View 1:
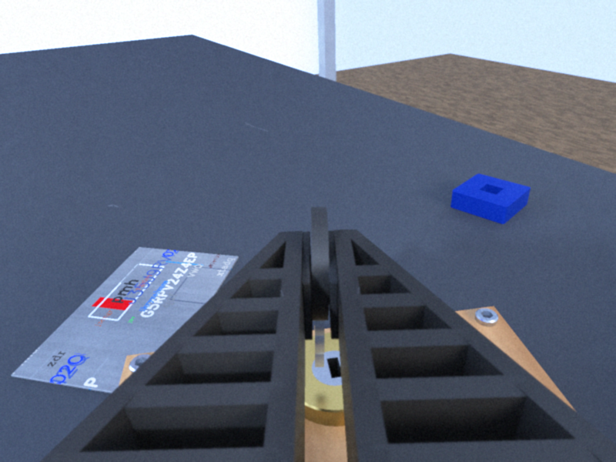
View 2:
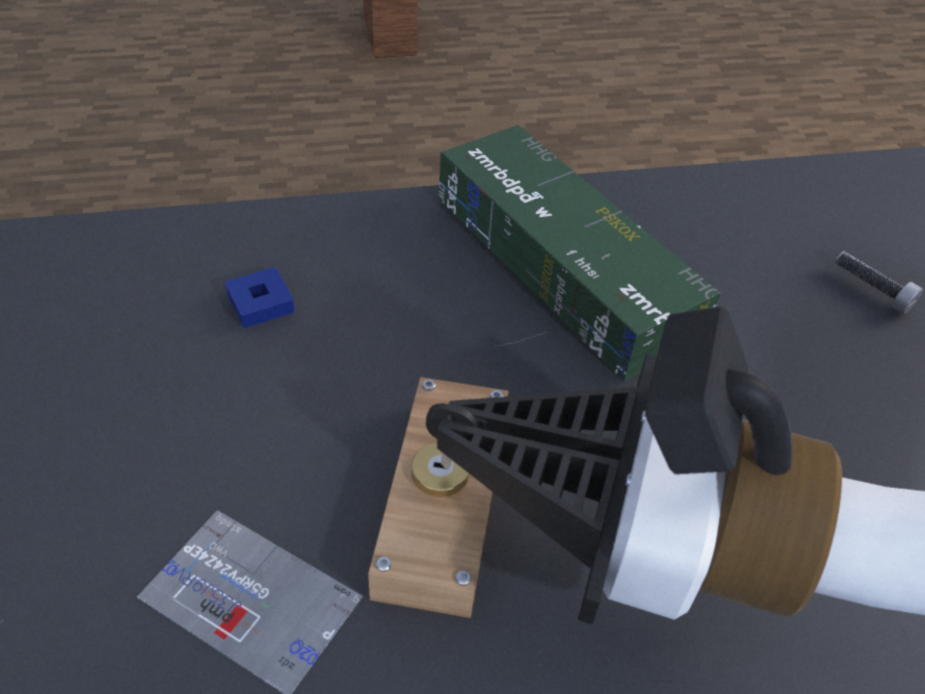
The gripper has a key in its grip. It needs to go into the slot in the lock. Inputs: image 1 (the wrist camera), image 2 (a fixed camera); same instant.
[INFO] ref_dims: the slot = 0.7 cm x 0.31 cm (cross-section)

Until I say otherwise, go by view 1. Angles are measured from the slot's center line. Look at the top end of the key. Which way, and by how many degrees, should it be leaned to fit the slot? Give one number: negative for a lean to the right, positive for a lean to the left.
+2°
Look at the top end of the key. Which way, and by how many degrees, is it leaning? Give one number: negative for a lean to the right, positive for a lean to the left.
-2°
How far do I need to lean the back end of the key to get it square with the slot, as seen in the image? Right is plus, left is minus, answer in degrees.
-2°
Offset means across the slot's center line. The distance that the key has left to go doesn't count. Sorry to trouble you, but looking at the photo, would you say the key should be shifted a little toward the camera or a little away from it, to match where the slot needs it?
away
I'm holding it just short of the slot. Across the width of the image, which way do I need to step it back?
To the right.
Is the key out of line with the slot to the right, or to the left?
left
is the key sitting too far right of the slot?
no
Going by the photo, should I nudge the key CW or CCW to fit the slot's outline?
Nudge it 9° CCW.
